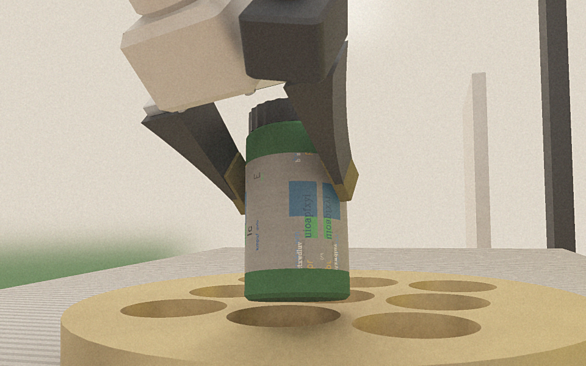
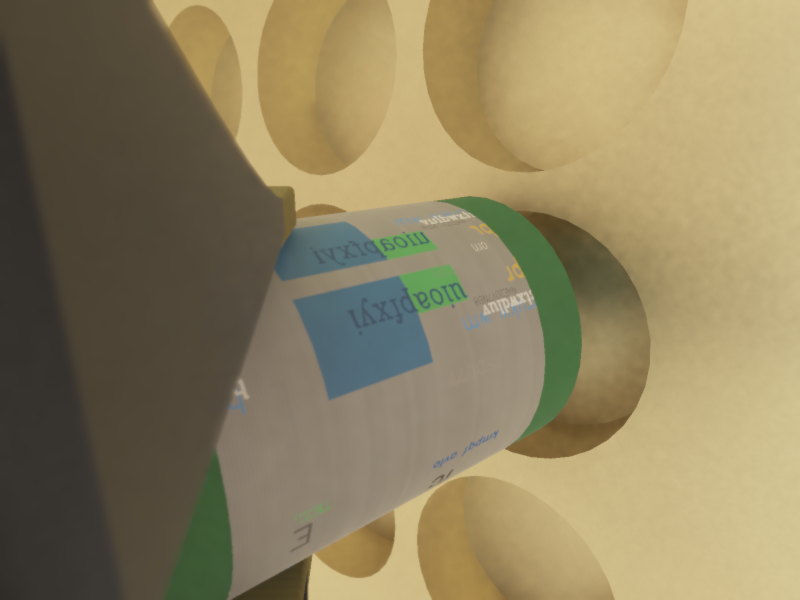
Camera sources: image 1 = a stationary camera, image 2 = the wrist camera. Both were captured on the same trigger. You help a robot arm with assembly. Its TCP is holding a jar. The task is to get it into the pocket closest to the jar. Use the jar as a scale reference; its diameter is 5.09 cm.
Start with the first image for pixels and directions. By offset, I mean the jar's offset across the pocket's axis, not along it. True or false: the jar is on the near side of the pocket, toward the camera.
False

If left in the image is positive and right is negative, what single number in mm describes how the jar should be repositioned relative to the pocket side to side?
+6.6 mm

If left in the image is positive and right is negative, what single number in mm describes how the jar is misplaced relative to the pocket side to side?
-6.6 mm

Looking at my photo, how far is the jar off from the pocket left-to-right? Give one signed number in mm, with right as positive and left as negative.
+6.6 mm

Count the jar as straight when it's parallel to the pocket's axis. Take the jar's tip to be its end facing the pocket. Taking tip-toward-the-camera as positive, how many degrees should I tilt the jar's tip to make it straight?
-12 degrees
